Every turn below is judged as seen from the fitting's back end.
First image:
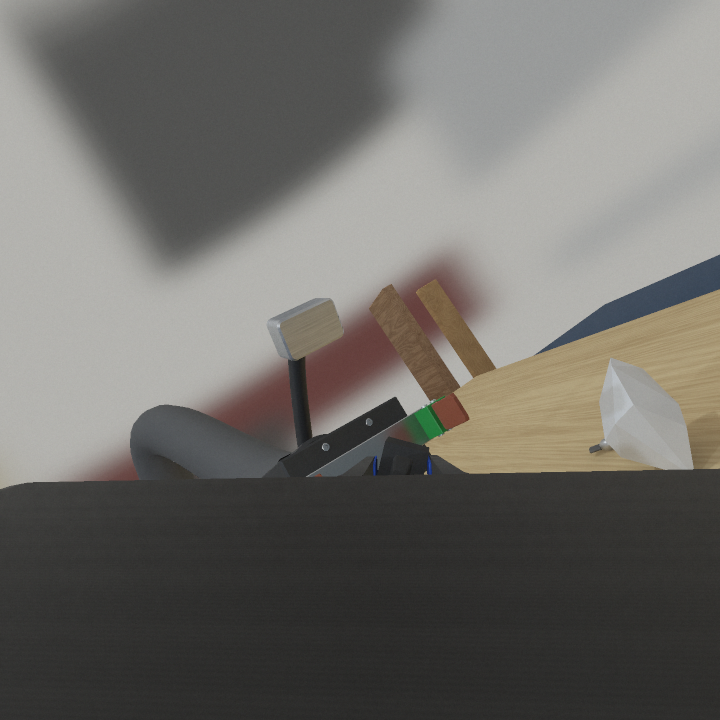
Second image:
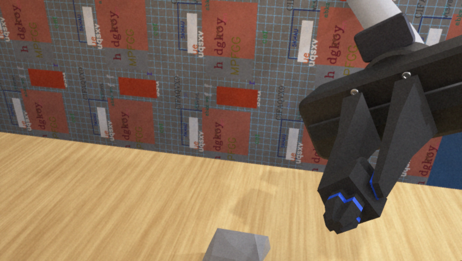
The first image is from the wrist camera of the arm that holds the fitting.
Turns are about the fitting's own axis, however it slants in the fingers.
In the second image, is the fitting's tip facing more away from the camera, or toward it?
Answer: toward
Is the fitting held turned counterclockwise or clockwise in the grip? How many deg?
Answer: clockwise, 16°
